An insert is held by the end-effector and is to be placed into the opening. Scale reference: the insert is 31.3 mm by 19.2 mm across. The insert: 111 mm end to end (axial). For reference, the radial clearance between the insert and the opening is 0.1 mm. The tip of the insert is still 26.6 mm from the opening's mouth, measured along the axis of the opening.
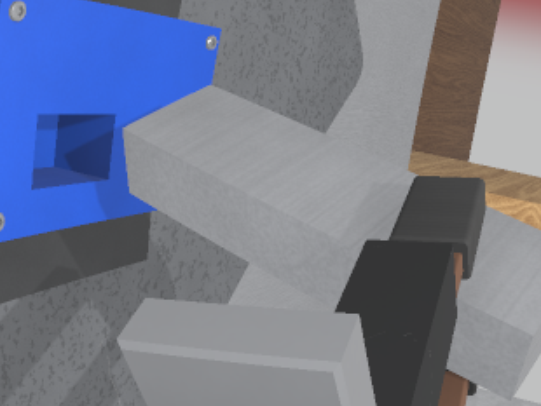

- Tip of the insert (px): (170, 136)
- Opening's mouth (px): (75, 149)
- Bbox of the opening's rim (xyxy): [31, 113, 115, 189]
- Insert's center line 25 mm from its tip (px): (235, 169)
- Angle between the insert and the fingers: 71°
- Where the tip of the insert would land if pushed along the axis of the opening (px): (101, 124)

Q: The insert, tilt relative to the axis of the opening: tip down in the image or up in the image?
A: Up

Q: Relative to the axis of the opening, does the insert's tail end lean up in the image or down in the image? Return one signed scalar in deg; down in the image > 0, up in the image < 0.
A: 11

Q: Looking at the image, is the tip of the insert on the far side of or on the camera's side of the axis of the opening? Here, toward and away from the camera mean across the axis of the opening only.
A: Far side

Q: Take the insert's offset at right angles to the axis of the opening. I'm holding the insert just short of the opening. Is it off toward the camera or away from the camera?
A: It's off away from the camera.

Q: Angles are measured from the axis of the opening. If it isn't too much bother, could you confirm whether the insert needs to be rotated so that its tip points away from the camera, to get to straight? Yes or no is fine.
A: No

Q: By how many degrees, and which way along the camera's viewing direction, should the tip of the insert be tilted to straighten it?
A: 5° toward the camera

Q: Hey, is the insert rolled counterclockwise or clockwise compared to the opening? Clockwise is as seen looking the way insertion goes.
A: Counterclockwise
